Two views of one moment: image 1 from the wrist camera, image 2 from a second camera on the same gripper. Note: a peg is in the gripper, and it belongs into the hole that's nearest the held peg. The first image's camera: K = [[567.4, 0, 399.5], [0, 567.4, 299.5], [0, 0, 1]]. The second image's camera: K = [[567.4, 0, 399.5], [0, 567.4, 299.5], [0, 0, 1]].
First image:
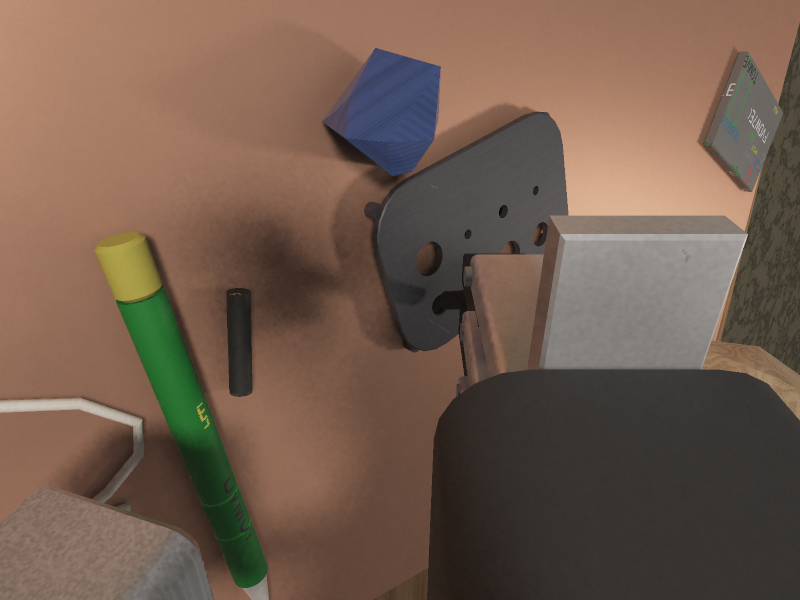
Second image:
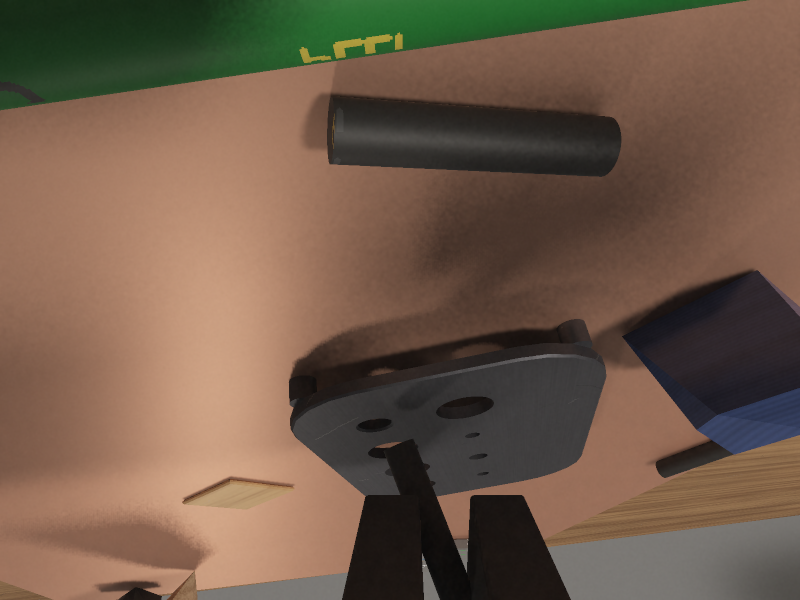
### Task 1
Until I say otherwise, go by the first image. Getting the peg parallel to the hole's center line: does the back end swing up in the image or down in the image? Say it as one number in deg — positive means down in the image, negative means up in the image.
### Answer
19
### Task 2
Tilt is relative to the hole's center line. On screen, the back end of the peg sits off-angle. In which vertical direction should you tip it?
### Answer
Down
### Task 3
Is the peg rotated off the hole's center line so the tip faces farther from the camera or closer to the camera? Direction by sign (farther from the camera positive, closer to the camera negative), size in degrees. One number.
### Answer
-1
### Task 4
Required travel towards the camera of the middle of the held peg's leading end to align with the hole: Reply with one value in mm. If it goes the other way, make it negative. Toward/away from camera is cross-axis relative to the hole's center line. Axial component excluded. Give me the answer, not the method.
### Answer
-3.8
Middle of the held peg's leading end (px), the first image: x=445, y=300
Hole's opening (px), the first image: x=440, y=305
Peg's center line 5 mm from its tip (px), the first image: x=458, y=299
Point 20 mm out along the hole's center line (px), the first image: x=485, y=323
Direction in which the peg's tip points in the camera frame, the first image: [-0.74, 0.03, 0.67]
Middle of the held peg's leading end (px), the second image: x=398, y=444
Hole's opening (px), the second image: x=375, y=425
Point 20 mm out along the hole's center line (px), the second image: x=387, y=535
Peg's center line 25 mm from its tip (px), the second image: x=452, y=583
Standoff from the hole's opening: 4.9 mm
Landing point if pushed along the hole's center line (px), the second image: x=395, y=419
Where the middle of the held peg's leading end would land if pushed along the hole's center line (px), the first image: x=435, y=296
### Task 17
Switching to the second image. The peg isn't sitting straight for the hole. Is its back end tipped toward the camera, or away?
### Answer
Away
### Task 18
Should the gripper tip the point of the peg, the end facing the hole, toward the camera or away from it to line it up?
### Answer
Away from it
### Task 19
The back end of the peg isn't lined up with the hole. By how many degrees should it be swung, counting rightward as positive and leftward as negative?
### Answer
-14°
